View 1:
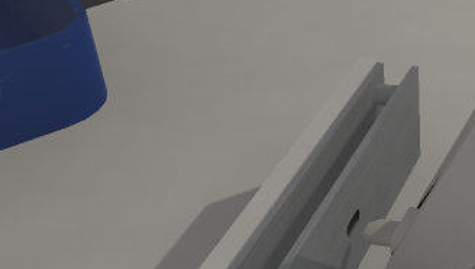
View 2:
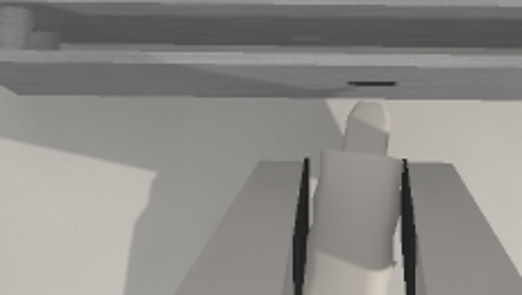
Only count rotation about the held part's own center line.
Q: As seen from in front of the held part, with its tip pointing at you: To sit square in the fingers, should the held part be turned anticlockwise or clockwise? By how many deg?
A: Anticlockwise, 9 degrees

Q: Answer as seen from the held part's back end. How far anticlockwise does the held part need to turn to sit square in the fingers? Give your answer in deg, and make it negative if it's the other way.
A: -9
